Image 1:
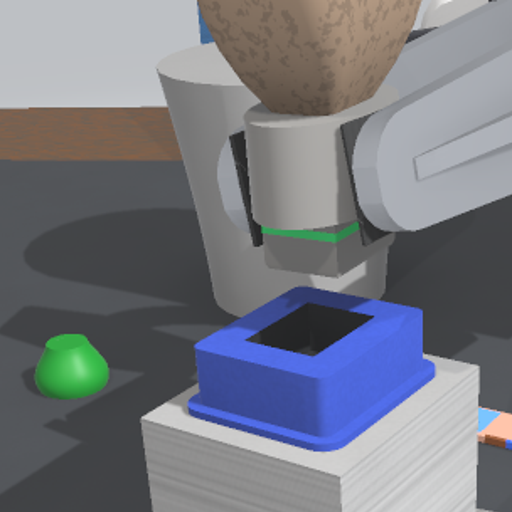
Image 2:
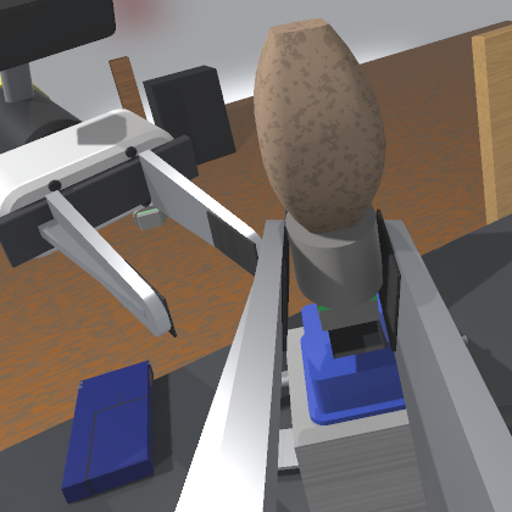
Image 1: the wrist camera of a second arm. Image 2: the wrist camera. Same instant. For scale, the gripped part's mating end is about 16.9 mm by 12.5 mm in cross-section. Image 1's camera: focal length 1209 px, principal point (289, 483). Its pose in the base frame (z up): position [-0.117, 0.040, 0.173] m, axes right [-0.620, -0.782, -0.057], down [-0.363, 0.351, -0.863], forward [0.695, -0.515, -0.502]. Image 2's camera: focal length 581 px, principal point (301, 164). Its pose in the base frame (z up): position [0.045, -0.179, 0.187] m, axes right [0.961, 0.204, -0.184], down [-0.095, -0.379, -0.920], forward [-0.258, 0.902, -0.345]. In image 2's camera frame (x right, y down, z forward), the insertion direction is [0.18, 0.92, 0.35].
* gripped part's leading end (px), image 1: (331, 255)
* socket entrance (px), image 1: (310, 328)
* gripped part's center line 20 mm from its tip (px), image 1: (323, 120)
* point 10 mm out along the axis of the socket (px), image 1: (307, 265)
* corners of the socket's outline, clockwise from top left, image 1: (243, 340), (308, 302), (375, 316), (313, 356)
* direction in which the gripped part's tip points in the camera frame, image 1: [0.07, 0.87, 0.49]
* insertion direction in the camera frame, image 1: [0.06, 0.86, 0.50]
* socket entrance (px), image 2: (355, 330)
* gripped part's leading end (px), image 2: (344, 304)
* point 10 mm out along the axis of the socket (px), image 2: (348, 295)
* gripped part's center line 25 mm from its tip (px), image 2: (327, 205)
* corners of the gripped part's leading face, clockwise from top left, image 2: (313, 291), (362, 280), (378, 319), (324, 331)
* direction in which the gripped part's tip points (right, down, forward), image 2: [0.16, 0.92, 0.34]
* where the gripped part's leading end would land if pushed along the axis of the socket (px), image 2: (351, 342)
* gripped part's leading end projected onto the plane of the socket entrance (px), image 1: (334, 320)

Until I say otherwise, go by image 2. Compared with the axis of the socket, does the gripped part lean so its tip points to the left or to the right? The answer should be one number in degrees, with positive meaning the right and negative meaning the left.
-1

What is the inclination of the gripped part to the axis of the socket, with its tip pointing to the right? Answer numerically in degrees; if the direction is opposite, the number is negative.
-1

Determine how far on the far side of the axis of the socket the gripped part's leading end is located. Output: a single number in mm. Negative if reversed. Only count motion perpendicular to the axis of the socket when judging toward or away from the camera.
-4.2

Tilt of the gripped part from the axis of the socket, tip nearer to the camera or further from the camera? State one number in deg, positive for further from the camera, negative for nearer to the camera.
0

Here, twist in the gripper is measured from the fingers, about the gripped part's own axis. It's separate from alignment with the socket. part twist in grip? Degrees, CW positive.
-7°

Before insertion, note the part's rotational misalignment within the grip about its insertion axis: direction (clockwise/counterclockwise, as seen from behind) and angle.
Counterclockwise, 7°

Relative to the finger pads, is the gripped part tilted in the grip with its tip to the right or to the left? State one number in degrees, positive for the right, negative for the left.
9

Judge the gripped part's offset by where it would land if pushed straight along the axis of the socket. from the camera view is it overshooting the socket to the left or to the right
to the left

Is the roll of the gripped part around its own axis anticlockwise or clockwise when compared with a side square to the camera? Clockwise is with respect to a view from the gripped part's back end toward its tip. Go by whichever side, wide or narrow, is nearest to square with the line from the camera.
anticlockwise
